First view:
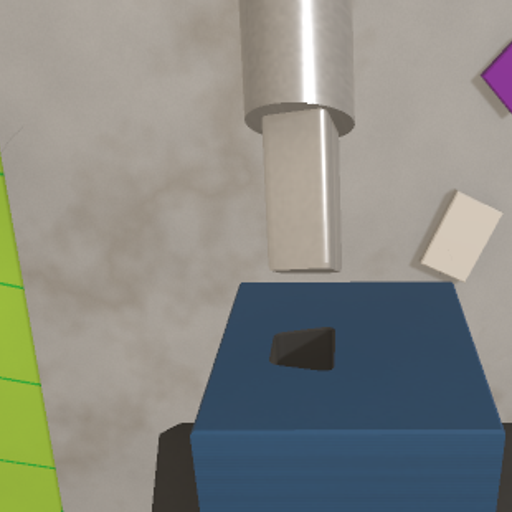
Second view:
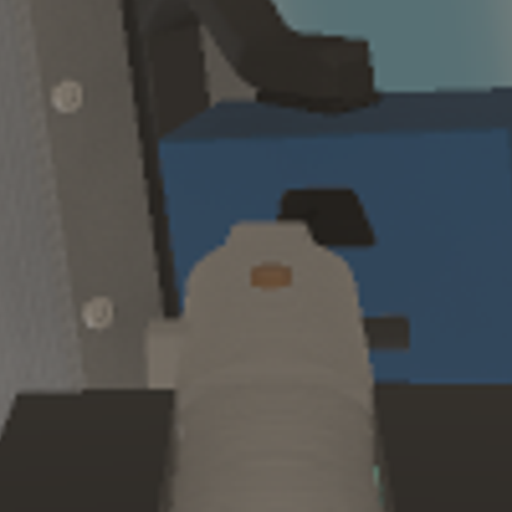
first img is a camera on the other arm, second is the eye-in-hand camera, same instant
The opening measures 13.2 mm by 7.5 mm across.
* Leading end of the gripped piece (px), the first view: [305, 271]
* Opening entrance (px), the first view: [303, 347]
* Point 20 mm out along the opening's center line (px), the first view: [297, 180]
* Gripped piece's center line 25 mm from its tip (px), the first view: [297, 29]
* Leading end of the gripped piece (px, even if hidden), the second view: [270, 251]
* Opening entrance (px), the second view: [321, 218]
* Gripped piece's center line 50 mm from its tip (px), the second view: [273, 391]
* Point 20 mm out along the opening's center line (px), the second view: [267, 268]
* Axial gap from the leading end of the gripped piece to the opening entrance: 11 mm
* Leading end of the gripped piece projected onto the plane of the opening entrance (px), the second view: [299, 225]
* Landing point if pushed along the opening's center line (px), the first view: [308, 358]
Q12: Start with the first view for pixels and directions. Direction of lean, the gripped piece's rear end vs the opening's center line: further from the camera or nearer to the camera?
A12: Further
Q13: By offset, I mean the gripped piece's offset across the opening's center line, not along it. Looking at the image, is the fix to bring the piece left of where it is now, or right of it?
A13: The fix is to bring it left.
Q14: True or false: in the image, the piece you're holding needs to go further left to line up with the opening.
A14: True
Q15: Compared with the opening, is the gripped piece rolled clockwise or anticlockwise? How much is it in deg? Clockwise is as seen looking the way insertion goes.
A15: Clockwise, 6°
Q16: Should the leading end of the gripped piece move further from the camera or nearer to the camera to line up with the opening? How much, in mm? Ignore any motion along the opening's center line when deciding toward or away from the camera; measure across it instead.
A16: Further, 3 mm
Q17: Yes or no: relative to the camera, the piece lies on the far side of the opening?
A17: No
